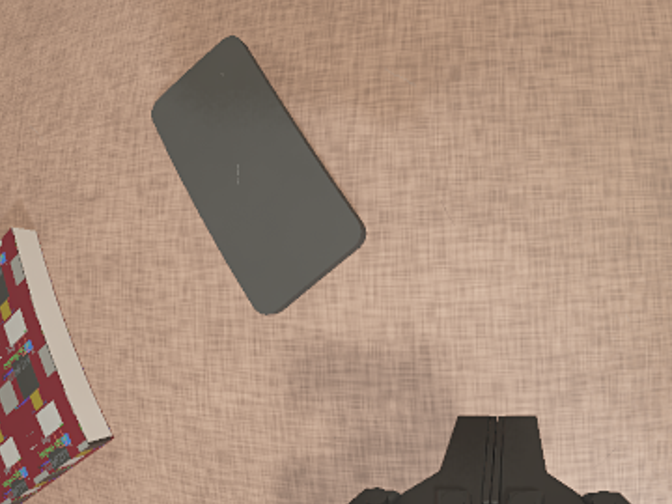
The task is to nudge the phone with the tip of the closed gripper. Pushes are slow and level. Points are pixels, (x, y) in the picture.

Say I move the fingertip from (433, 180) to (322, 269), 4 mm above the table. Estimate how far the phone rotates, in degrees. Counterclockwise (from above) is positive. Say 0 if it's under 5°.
-22
